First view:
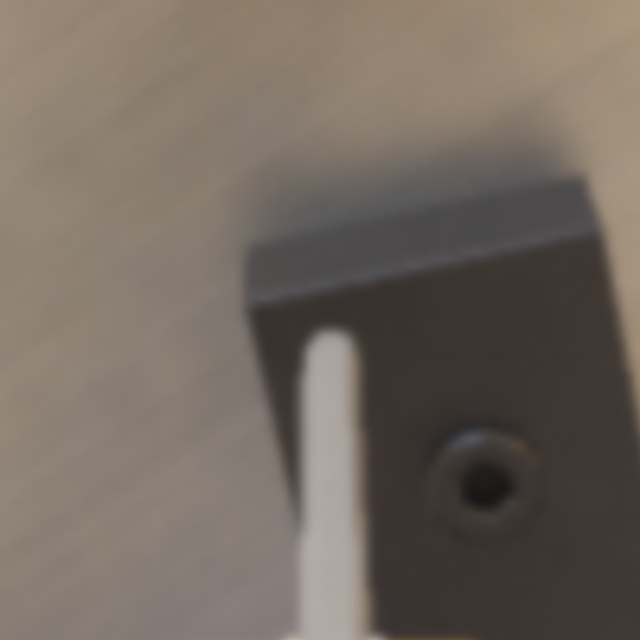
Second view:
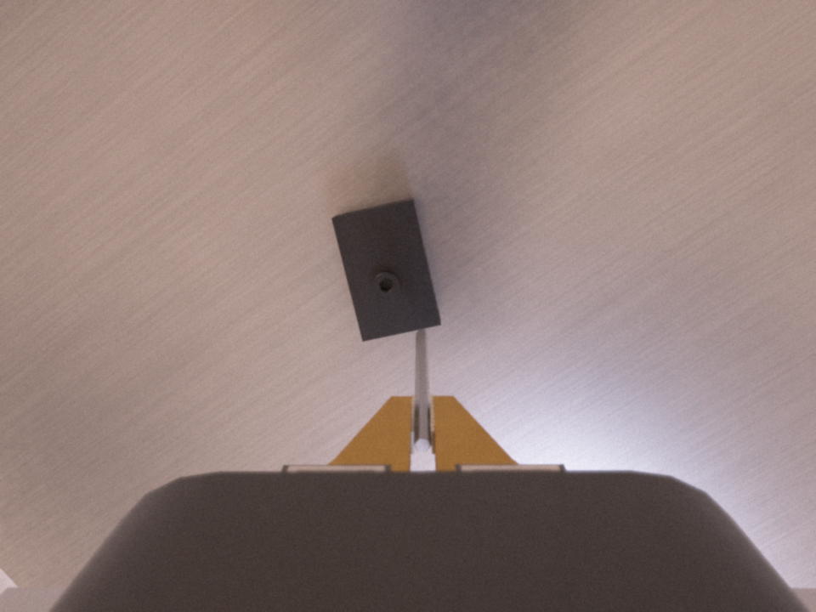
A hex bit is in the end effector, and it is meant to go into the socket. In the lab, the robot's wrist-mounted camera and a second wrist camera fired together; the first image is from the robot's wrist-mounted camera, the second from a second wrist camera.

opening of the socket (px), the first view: (486, 490)
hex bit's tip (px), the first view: (331, 354)
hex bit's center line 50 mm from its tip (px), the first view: (334, 605)
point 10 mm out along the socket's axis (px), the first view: (494, 538)
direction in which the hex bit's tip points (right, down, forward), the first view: [0.02, -0.26, 0.96]
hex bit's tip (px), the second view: (421, 333)
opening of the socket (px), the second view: (385, 285)
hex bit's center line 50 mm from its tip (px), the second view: (422, 390)
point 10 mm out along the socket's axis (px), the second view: (384, 291)
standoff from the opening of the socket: 9.4 mm
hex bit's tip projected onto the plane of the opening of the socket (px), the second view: (421, 326)
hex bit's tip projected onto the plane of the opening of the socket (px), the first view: (330, 315)
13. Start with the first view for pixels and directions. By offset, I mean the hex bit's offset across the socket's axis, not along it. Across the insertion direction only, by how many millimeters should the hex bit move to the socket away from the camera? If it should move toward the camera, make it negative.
+16.8 mm
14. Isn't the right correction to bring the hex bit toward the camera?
No
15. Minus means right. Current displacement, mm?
11.2 mm
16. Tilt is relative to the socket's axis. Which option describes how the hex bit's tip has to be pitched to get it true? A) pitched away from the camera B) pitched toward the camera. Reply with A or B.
B
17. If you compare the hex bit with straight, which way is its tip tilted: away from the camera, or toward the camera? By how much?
Away from the camera, 2 degrees
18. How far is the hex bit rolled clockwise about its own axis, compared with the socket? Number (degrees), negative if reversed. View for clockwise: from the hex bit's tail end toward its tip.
-9
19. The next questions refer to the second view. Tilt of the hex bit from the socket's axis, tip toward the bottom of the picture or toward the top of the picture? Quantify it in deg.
up, 2°
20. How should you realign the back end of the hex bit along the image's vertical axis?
Tilt it up
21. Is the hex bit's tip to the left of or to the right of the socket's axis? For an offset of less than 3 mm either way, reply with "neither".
right
